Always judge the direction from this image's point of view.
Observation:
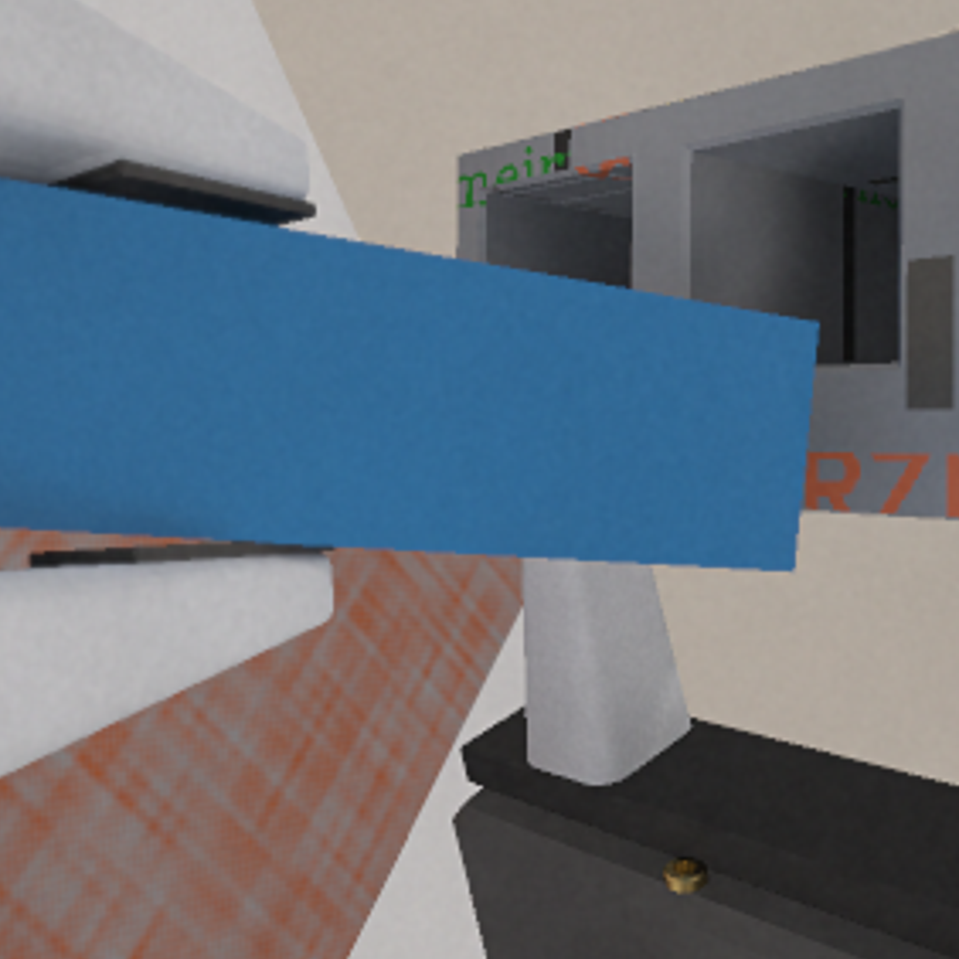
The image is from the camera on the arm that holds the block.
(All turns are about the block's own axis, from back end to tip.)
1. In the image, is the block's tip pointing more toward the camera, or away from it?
Away

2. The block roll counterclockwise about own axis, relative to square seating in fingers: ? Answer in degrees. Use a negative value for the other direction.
-9.0
